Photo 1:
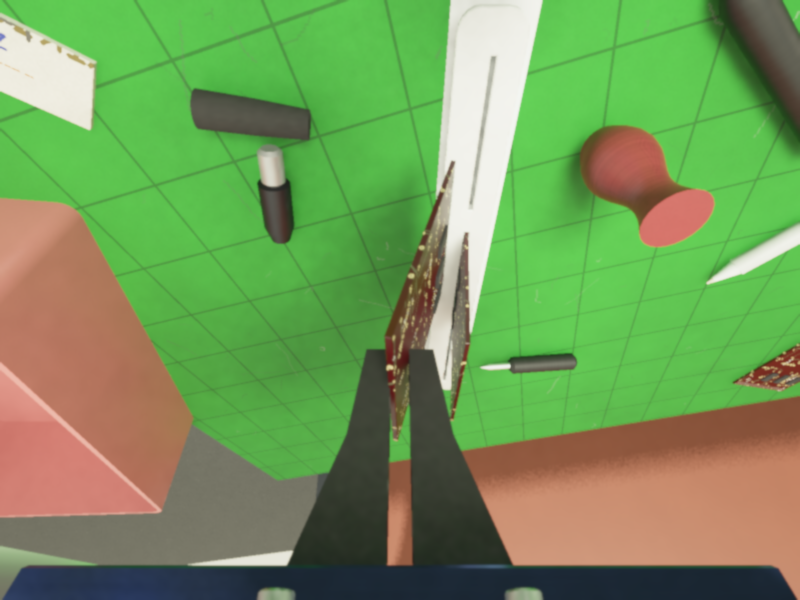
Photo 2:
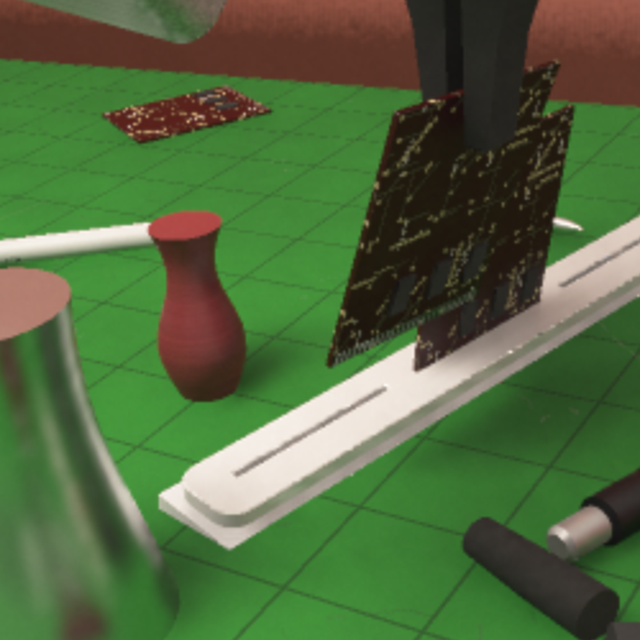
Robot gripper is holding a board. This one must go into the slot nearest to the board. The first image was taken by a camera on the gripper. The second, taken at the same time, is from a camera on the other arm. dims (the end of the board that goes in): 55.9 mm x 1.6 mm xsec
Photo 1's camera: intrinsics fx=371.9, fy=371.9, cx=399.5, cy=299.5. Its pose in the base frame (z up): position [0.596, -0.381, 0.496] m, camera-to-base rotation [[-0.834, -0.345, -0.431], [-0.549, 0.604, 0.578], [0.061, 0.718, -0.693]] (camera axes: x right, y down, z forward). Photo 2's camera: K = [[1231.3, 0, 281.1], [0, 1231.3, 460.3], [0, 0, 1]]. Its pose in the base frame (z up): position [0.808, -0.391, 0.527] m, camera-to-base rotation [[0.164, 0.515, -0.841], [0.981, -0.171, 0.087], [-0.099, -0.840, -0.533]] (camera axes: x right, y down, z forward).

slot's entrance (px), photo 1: (480, 144)
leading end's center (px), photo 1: (446, 231)
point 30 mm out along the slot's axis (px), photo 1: (483, 185)
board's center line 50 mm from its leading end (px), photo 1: (411, 342)
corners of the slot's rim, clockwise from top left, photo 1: (490, 57), (496, 58), (472, 209), (468, 209)
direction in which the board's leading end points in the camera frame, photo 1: [0.28, -0.74, 0.62]
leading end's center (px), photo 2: (404, 330)
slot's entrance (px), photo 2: (314, 428)
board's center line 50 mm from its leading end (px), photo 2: (459, 158)
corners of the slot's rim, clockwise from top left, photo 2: (233, 471), (383, 385), (388, 388), (238, 475)
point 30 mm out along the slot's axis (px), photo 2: (319, 333)
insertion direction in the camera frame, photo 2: [-0.02, 0.77, 0.64]
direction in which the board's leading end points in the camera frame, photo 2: [-0.18, 0.71, 0.68]
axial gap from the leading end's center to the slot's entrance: 26.6 mm
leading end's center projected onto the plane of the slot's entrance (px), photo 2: (395, 413)
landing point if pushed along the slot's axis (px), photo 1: (448, 193)
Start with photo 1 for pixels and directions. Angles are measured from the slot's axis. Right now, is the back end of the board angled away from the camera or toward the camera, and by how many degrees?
Away from the camera, 3 degrees
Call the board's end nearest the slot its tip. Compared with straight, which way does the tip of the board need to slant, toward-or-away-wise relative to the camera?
Away from the camera
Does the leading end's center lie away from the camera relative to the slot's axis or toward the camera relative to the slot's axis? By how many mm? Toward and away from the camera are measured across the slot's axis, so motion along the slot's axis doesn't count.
away, 19.6 mm
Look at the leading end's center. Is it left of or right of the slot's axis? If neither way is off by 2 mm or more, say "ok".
left
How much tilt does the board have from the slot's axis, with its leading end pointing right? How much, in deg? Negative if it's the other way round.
10
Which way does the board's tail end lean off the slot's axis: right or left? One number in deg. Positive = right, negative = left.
-10
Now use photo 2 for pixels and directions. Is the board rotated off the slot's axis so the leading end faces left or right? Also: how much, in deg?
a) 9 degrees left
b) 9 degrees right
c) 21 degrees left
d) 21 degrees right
a
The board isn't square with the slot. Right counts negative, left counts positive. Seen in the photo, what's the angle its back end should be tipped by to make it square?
9°
